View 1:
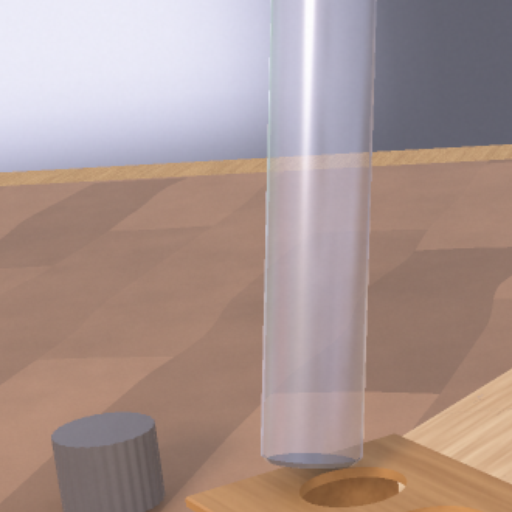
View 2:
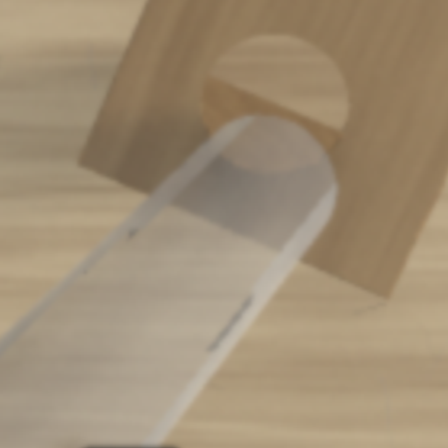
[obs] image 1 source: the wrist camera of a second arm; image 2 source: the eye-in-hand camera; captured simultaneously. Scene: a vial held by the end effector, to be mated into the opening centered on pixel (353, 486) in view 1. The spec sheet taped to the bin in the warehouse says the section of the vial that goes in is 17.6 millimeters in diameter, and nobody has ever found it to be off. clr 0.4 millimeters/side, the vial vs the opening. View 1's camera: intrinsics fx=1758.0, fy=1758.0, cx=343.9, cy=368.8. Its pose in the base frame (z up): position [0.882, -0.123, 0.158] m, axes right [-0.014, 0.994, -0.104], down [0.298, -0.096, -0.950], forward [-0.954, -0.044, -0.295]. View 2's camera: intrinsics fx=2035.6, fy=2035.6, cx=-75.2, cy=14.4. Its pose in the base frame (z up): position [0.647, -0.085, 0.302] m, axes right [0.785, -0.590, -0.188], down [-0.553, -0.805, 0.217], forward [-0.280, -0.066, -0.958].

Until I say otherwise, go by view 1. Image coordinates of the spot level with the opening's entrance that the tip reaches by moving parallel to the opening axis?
(313, 478)
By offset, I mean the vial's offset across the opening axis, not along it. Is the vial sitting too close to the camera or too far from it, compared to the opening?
Too far
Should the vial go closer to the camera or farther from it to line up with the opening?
Closer
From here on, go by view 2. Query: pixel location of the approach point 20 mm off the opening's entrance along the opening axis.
(270, 150)
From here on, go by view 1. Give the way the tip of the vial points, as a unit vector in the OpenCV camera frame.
[-0.03, 0.99, 0.12]
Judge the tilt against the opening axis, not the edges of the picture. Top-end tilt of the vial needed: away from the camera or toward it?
The top end needs tilting 10° toward the camera.
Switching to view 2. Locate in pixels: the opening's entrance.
(274, 105)
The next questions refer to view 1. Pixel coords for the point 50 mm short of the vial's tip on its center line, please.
(319, 167)
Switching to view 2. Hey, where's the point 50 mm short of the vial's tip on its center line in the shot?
(145, 317)
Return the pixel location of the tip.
(268, 181)
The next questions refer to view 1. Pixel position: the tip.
(311, 460)
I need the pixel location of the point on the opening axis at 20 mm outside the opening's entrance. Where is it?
(340, 374)
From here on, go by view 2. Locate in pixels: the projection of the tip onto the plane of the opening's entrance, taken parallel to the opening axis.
(268, 173)
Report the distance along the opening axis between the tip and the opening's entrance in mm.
3.3 mm
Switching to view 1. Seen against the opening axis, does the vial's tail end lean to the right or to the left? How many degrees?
right, 8°
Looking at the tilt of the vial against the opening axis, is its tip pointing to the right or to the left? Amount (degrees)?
left, 8°
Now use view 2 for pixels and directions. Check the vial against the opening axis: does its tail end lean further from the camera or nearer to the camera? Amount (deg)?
further, 1°
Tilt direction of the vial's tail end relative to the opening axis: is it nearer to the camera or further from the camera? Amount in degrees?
further, 1°
